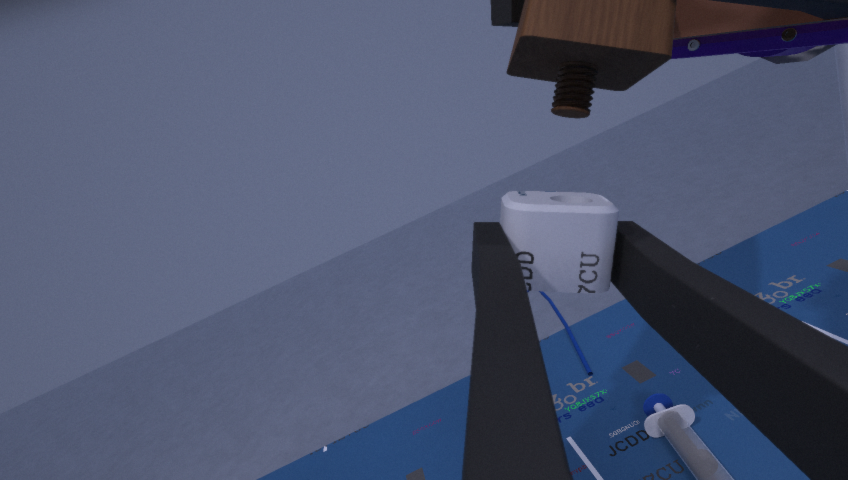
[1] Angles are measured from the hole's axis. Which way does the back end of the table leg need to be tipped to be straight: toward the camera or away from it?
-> The back end needs to be tipped toward the camera.
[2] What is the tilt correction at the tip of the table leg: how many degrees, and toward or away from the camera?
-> 13.3° away from the camera
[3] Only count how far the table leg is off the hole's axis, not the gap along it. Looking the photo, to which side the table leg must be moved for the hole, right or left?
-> Right
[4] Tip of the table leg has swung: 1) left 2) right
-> 1
